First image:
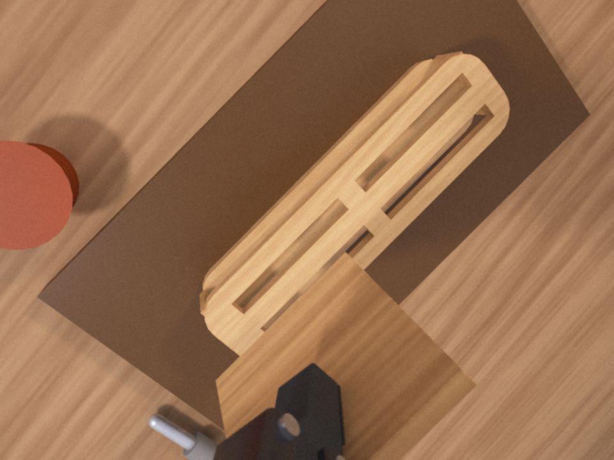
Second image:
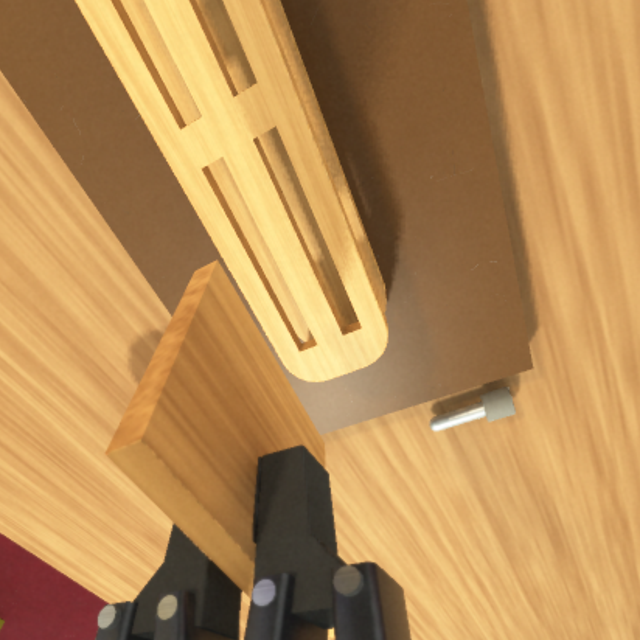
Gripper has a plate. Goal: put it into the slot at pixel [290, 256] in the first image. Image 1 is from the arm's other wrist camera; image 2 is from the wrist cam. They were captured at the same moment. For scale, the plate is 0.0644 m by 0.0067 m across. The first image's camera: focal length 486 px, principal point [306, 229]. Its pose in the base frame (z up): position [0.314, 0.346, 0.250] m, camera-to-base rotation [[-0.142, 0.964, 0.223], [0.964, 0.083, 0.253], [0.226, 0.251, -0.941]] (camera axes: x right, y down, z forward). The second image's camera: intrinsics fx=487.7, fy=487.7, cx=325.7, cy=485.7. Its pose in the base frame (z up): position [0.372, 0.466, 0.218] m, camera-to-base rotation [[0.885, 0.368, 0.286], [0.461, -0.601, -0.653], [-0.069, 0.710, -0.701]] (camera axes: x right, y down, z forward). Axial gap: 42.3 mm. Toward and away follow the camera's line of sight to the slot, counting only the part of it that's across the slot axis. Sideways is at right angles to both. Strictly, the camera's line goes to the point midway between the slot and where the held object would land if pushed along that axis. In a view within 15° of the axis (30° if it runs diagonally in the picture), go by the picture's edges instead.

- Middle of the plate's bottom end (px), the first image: [286, 321]
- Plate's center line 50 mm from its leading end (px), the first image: [332, 413]
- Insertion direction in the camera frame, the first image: [-0.23, -0.25, 0.94]
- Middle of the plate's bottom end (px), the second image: [268, 368]
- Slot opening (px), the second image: [266, 267]
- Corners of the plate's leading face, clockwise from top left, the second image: [195, 270], [217, 259], [324, 443], [306, 449]
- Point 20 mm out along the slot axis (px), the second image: [256, 293]
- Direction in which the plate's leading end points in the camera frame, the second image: [-0.01, -0.69, 0.72]
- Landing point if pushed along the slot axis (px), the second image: [286, 304]
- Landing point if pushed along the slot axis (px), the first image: [268, 280]

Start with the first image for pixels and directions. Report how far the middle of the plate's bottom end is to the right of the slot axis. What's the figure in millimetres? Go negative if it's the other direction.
-13

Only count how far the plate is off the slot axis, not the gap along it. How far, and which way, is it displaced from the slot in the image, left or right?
13 mm left

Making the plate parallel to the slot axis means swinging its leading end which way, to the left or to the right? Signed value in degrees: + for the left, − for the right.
-1.2

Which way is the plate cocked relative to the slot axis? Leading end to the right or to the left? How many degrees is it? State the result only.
Left, 1.2°

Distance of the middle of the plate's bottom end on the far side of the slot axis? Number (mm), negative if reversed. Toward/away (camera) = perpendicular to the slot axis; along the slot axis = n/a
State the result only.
5

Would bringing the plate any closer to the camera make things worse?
No

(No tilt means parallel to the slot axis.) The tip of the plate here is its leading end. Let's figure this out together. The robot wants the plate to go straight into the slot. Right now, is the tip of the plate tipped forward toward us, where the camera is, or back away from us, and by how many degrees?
Forward toward us, 4.7 degrees.

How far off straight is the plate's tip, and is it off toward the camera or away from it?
4.7°, toward the camera
